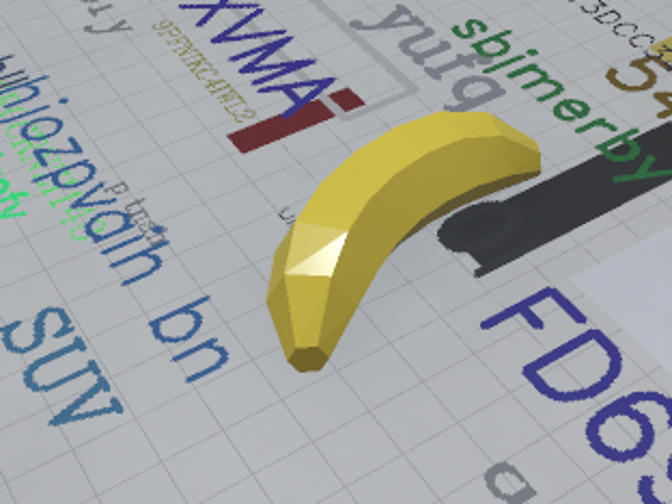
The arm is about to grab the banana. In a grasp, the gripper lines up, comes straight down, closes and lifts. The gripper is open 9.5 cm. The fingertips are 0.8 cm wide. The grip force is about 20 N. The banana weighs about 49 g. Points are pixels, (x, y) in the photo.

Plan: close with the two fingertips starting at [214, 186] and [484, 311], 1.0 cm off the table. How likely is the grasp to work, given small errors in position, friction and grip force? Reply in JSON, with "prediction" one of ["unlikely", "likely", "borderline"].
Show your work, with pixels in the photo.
Way in: clear.
The fingers overlap it by 1.7 cm from their tips.
Width at the pads: 3.2 cm
Once gripped, the pads press on it about 5° from head-on.
Weight: about 49 g
Center of mass: [390, 207], 1.9 cm horizontally from the middle of where it's gripped
The pads can hold that.
Answer: {"prediction": "likely"}
